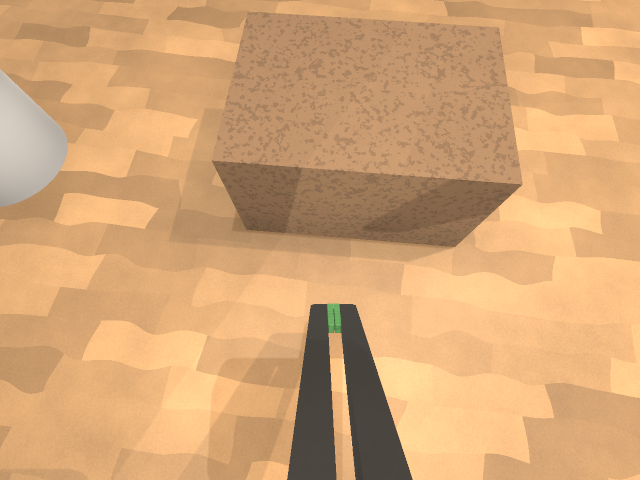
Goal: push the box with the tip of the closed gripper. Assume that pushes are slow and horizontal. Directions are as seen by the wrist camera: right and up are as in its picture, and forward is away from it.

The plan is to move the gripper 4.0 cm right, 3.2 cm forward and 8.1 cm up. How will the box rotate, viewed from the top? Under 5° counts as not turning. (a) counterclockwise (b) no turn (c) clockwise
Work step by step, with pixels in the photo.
The push goes from (333, 307) to (409, 133).
In the photo, it goes mostly up.
The center of mass is at (359, 138). Projected to the push's height, it's at (360, 134).
The push's line passes right of the center of mass.
Pushing up, right of the center of mass, turns it counterclockwise.
Answer: a

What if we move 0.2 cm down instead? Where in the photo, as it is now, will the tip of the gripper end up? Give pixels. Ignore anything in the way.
(333, 312)

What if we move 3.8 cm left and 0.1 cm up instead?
(239, 304)

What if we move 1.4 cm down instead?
(333, 340)

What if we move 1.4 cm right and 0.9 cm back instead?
(371, 312)

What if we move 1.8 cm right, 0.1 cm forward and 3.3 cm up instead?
(376, 227)

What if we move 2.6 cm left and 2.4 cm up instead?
(269, 248)

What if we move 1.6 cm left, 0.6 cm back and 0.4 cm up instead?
(291, 299)
